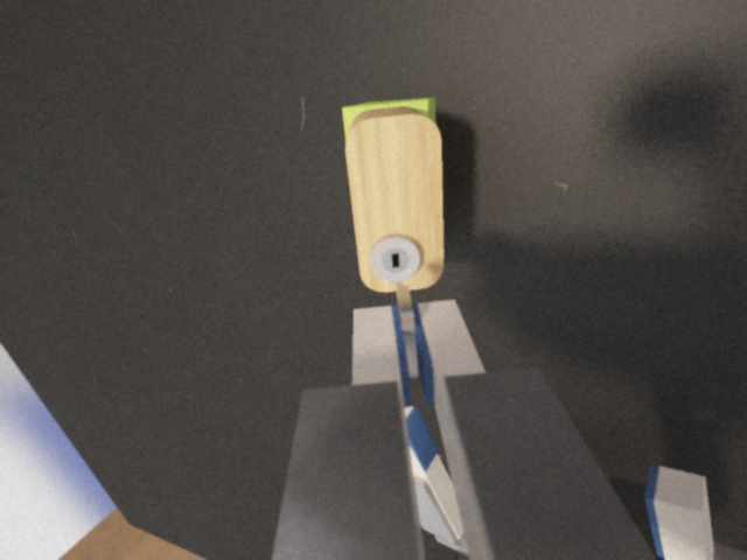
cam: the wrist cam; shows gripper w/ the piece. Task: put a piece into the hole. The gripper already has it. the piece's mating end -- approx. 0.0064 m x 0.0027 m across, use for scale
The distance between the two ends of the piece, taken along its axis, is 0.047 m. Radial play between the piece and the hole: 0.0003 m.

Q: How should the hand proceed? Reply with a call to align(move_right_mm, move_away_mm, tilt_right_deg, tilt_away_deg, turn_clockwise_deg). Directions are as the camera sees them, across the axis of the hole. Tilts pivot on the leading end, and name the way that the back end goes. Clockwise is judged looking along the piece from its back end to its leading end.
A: align(0.2, 0.0, 0, 0, 0)
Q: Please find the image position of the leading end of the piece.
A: (399, 283)
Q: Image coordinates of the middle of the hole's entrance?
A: (395, 260)
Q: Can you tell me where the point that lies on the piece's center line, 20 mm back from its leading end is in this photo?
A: (403, 308)
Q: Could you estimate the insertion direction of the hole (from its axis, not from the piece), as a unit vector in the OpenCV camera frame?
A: [-0.02, -0.44, 0.90]
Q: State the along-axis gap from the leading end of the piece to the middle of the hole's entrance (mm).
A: 22.5
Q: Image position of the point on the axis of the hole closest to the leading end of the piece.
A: (399, 283)
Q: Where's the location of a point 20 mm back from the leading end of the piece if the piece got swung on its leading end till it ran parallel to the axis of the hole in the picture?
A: (403, 308)
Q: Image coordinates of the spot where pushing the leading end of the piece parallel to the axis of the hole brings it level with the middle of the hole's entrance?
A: (395, 260)
